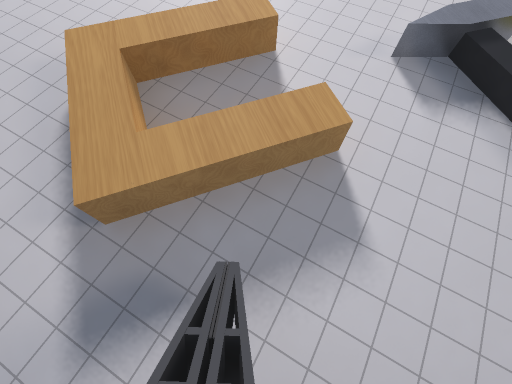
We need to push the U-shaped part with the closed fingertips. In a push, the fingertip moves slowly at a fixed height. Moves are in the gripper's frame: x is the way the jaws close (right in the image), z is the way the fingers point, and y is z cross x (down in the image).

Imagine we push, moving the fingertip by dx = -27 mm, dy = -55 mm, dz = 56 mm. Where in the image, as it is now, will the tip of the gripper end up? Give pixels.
(187, 116)

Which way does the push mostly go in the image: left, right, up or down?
up

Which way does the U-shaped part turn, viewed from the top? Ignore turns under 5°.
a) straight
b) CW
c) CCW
a

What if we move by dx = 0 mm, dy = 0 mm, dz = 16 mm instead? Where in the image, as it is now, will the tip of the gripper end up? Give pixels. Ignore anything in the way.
(232, 255)

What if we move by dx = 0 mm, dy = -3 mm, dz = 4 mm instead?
(229, 267)

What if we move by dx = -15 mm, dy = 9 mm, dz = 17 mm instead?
(200, 269)
